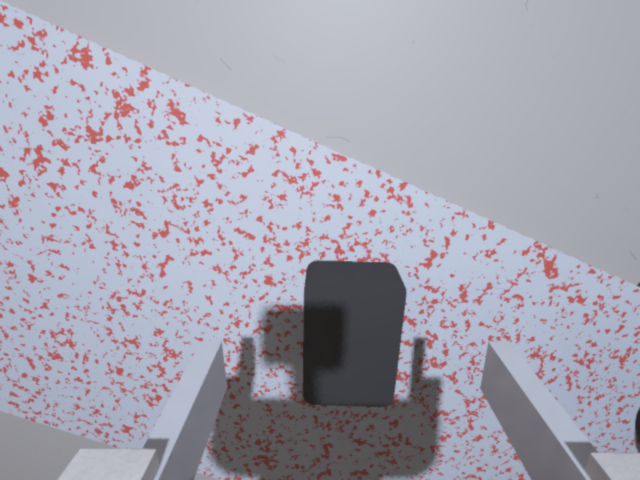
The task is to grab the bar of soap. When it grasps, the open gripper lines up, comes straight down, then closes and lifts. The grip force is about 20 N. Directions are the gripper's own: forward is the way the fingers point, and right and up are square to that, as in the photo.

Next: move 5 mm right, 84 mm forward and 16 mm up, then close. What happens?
The fingers miss it, and close on air.

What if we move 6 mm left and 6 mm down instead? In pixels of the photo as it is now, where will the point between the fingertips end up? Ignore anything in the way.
(338, 375)

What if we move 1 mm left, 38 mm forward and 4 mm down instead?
(345, 317)
